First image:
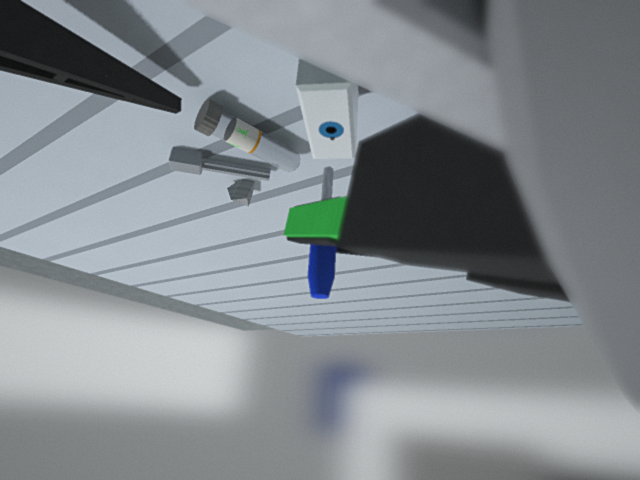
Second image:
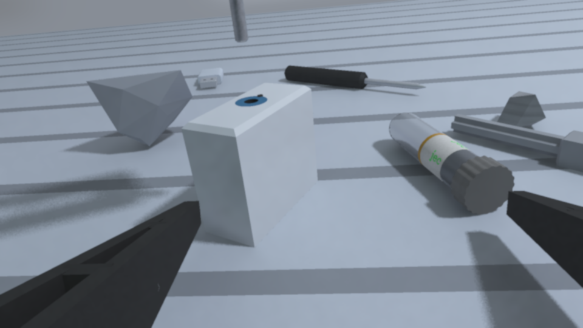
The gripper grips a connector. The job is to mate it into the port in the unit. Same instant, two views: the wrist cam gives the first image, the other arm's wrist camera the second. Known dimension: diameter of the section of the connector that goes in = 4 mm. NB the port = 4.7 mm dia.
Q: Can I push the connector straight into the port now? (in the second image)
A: Yes. It's lined up and straight, so push it straight in.
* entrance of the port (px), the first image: [331, 130]
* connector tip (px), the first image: [328, 168]
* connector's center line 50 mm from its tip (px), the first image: [319, 293]
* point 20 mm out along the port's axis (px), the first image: [328, 171]
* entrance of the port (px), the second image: [251, 101]
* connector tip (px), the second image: [242, 41]
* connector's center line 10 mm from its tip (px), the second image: [236, 6]
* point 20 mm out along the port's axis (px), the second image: [242, 37]
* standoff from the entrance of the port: 18.7 mm
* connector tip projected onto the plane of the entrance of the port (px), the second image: [250, 101]
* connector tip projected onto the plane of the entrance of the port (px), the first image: [331, 129]
